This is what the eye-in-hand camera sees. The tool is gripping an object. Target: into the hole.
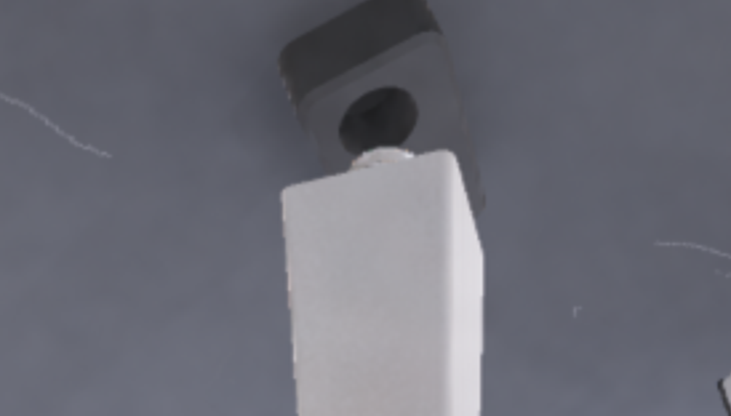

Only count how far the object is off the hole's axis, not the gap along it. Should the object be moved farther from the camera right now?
Yes
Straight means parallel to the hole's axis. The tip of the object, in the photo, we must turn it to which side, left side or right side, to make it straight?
left
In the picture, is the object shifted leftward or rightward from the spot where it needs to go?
It's shifted leftward.
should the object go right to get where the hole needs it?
yes
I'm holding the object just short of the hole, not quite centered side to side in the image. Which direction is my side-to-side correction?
Rightward.
